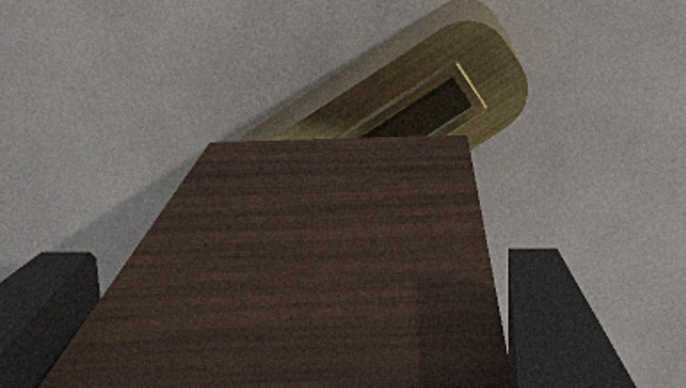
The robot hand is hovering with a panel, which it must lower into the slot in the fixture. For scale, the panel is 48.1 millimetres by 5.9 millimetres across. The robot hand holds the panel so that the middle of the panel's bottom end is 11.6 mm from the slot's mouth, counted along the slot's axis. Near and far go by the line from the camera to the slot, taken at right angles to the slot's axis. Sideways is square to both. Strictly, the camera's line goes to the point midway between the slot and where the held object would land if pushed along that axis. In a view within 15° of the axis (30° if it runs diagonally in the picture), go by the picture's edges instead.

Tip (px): [340, 153]
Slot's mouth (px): [360, 158]
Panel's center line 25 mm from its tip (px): [327, 205]
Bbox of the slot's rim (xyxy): [248, 77, 472, 239]
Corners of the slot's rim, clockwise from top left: [248, 210], [452, 77], [472, 106], [268, 239]
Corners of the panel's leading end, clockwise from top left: [210, 141], [467, 134], [467, 164], [211, 172]
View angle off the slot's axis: 17.6 degrees
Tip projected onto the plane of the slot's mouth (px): [347, 136]
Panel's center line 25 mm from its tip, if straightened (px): [321, 198]
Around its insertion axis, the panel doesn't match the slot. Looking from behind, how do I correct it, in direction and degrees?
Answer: Counter-clockwise by 32.6°
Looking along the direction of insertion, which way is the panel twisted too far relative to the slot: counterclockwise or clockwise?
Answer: clockwise
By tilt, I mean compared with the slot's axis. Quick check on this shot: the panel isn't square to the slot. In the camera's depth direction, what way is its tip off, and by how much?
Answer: Toward the camera, 1.9°
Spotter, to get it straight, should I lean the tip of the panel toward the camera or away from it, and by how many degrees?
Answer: Away from the camera, 1.9°
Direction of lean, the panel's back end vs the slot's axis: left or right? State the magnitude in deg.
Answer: 3.0 degrees right
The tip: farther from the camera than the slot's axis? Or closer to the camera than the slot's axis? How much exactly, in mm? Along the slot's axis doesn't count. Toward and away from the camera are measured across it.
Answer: 3 mm closer
